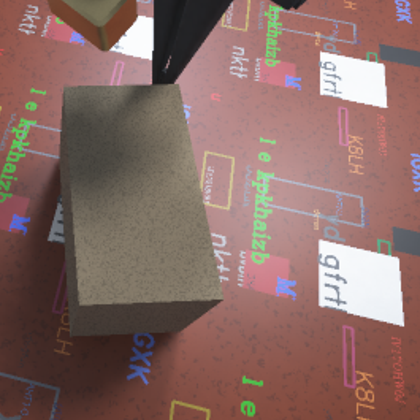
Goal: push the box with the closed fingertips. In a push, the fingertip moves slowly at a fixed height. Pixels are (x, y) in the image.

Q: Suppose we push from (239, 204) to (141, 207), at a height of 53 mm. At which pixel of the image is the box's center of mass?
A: (123, 212)

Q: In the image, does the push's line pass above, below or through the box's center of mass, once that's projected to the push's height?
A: Through it

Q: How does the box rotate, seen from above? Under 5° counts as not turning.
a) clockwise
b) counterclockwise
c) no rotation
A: c
